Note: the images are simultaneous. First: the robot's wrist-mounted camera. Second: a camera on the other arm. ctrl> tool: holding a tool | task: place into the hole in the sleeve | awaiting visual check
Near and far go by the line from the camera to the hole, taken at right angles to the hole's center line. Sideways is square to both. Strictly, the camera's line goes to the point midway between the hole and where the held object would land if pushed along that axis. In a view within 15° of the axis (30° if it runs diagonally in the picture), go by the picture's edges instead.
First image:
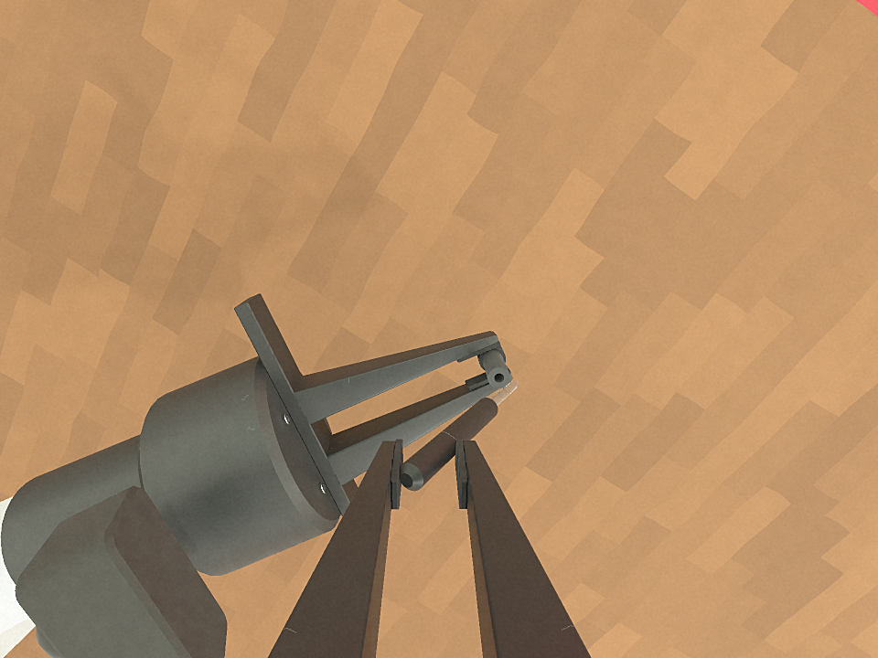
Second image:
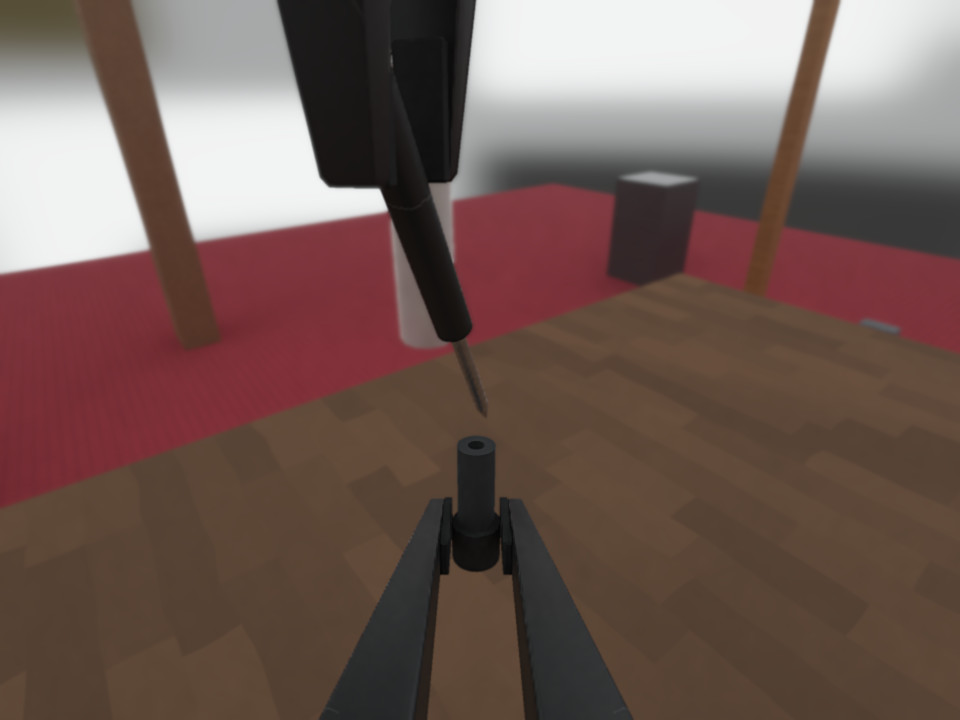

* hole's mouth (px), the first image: (499, 377)
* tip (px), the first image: (517, 381)
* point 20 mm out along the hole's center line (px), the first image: (506, 398)
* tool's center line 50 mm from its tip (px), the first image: (463, 429)
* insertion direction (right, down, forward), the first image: [-0.01, -0.28, 0.96]
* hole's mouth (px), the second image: (476, 445)
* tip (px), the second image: (486, 417)
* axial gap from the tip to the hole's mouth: 4 mm
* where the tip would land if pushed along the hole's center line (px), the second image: (485, 431)
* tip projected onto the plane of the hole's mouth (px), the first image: (516, 377)

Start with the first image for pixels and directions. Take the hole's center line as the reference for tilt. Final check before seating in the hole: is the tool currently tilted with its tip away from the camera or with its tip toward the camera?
It is tilted with its tip 15° away from the camera.

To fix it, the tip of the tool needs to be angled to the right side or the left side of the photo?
It needs to be angled to the left side.

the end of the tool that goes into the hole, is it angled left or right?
right

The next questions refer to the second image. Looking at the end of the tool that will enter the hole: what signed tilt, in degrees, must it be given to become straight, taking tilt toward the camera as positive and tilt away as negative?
27°
